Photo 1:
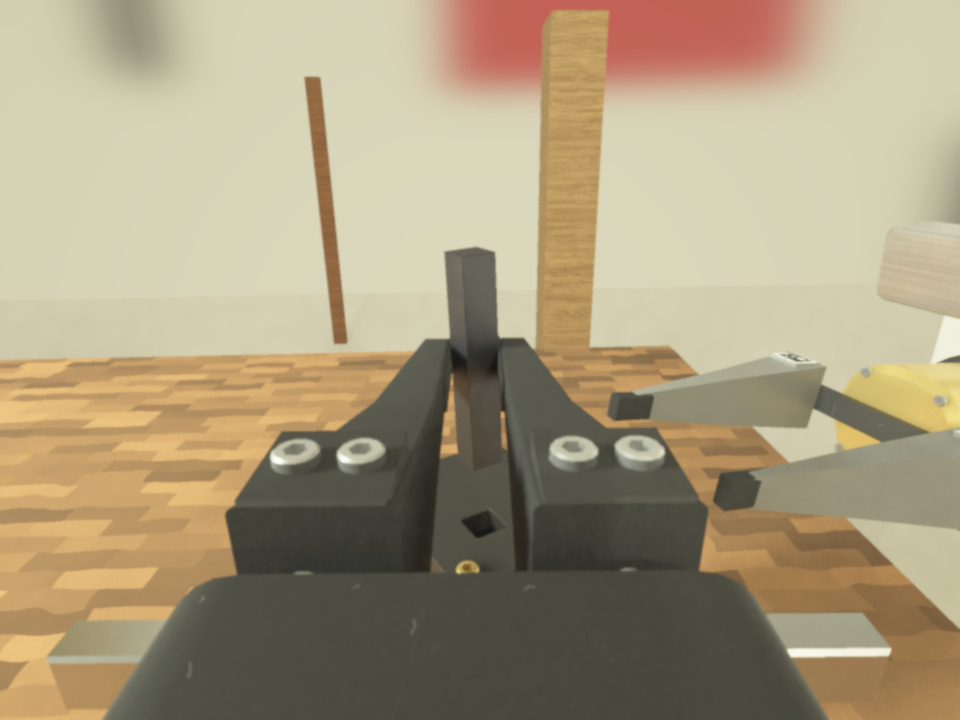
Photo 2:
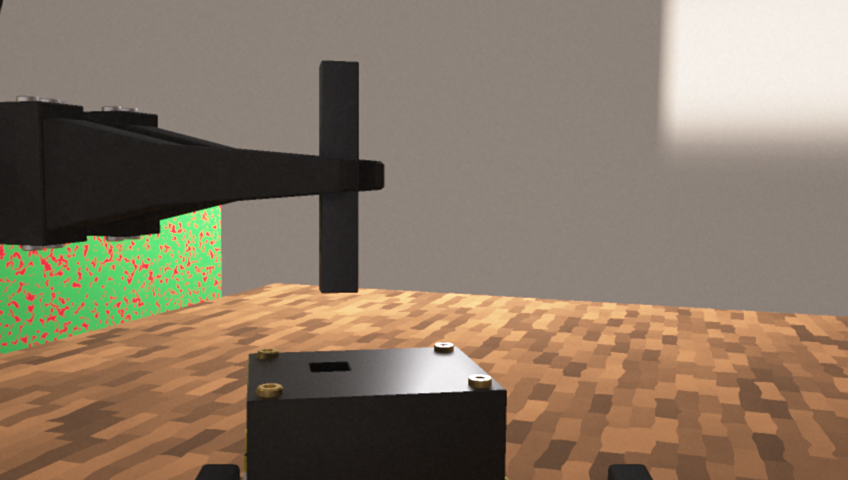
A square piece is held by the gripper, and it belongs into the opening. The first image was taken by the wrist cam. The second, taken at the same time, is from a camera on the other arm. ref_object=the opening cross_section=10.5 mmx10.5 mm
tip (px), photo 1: [479, 459]
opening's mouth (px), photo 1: [483, 522]
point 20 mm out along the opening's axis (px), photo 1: [482, 465]
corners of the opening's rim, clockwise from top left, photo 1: [460, 519], [489, 508], [507, 526], [477, 537]
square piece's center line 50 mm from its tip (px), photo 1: [471, 295]
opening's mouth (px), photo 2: [329, 366]
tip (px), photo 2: [338, 291]
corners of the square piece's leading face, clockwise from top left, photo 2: [318, 289], [354, 288], [358, 293], [321, 293]
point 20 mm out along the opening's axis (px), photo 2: [330, 294]
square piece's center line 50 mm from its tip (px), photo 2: [338, 107]
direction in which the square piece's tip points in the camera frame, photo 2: [-0.01, 1.00, 0.05]
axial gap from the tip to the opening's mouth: 21.1 mm
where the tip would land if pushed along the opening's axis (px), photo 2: [337, 366]
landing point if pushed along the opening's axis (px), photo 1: [480, 518]
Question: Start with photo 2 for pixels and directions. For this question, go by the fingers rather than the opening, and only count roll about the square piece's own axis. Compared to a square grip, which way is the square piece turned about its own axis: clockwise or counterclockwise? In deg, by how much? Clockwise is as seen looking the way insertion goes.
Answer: counterclockwise, 30°
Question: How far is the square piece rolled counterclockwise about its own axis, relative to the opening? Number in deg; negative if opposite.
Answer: -1
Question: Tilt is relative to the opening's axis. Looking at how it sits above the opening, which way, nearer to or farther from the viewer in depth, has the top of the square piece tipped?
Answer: Away from the viewer
